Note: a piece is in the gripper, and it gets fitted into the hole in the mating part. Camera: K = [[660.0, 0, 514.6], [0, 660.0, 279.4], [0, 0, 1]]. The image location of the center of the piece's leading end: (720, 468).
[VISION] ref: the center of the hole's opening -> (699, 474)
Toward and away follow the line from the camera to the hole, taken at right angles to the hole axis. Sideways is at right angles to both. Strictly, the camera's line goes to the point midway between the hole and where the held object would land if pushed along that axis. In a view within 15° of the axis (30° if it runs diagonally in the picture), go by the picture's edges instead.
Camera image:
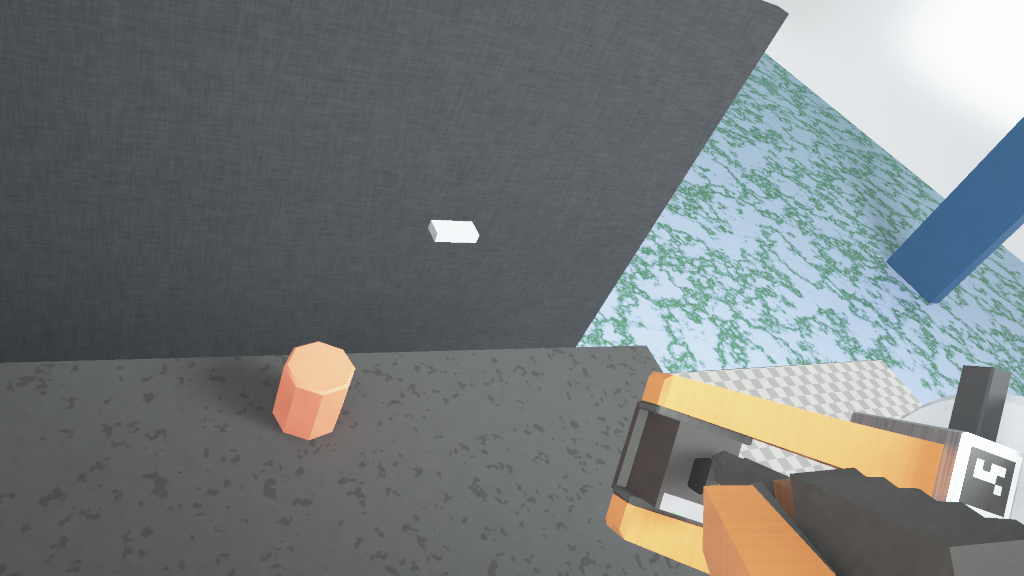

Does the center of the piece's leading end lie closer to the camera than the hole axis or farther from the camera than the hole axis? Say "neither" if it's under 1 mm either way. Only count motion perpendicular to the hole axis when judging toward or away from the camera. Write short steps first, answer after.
Tip at (720, 468), hole at (699, 474)
Gap along the axis ≈ 0.8 mm
Pushed straight in, it lands at (718, 467)
Its miss has a component of 15.3 px farther from the camera
Scale that way ≈ 4.83 px/mm
Offset = 15.3 / 4.83 = 3.2 mm
Final answer: Farther
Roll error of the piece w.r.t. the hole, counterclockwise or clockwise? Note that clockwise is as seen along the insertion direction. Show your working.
Across its tip, its midline runs from (718, 451) to (722, 484)
Matched to the hole, that would run from (725, 452) to (715, 483)
So it's rolled about 24° counterclockwise
Final answer: Counterclockwise
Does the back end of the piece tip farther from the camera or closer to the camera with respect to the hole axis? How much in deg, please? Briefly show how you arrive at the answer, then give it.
If it were straight, the piece would be seen about 28° from end-on
It's seen about 18° from end-on
Its back end leans 28 - 18 = 10° closer to the camera, so its tip points farther from the camera
Final answer: 10 degrees closer
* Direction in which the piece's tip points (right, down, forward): [0.02, 0.12, 0.99]
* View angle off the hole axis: 27 degrees
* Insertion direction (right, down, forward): [-0.16, 0.09, 0.98]
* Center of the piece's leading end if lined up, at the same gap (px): (701, 475)
